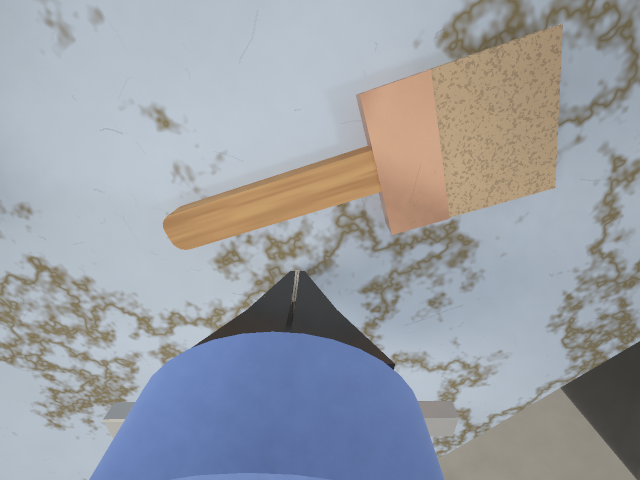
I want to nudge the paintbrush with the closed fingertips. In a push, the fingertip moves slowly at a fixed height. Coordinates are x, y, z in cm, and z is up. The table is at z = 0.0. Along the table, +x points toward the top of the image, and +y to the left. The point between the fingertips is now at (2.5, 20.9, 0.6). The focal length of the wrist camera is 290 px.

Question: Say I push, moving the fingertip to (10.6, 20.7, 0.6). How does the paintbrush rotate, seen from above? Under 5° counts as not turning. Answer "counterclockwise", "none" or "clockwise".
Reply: clockwise

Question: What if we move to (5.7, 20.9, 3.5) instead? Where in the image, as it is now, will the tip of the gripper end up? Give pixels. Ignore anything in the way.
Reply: (290, 257)

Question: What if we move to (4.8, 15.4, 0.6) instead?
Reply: (408, 243)
